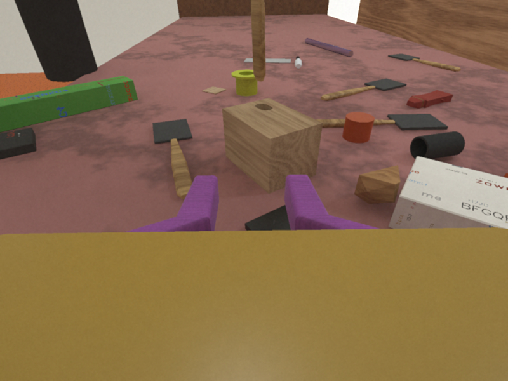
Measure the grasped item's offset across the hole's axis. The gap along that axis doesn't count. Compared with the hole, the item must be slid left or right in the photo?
Right
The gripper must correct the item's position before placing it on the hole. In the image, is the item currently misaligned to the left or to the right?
To the left
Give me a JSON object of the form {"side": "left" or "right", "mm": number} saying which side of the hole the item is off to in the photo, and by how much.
{"side": "left", "mm": 3}
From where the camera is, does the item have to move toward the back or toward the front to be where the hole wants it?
front
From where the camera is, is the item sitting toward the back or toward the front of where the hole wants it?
back
